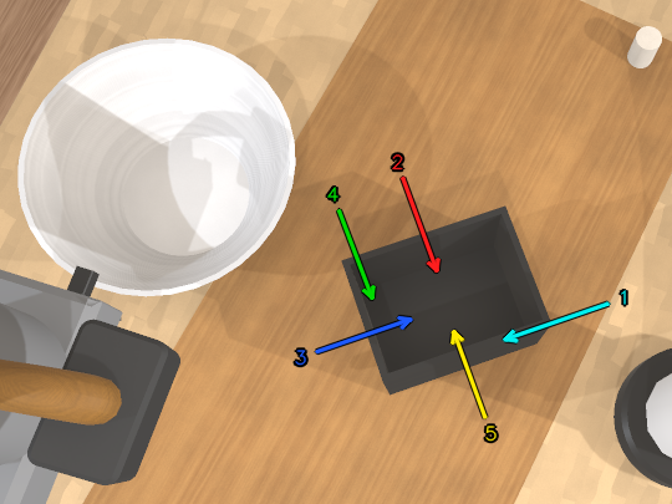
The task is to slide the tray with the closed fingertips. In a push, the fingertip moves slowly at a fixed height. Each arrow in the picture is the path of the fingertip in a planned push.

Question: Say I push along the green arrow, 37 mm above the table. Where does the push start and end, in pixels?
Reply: From (339, 210) to (372, 297)

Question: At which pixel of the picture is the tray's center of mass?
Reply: (444, 306)

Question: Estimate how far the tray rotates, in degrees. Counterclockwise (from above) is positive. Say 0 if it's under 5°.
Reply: 19
